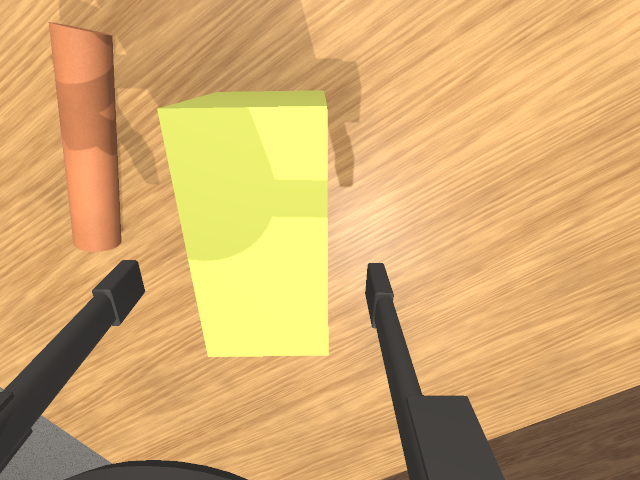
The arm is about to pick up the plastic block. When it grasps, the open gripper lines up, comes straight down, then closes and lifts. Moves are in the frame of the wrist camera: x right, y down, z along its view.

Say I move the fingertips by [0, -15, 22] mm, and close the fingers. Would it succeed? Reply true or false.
true

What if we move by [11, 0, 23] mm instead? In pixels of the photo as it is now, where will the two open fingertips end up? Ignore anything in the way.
[185, 272] and [381, 274]

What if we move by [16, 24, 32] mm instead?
[199, 315] and [387, 317]
